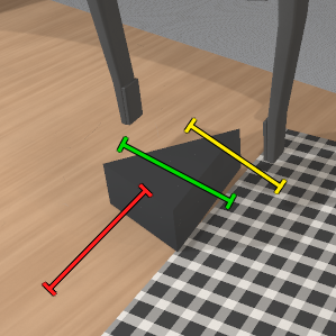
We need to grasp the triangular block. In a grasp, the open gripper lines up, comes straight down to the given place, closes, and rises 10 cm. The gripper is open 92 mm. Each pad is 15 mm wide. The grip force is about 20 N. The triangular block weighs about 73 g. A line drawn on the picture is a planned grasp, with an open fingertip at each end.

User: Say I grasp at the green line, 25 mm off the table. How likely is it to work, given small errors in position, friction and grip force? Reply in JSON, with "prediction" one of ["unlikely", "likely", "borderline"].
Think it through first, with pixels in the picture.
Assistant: Open fingertips: (122, 144) and (230, 201)
Way in: clear.
The fingers overlap it by 5 mm from their tips.
Width at the pads: 47 mm
Once gripped, the pads press on it about 20° from head-on.
Weight: about 73 g
Center of mass: (175, 185), 1 mm horizontally from the middle of where it's gripped
The pads can hold that.
Answer: {"prediction": "likely"}
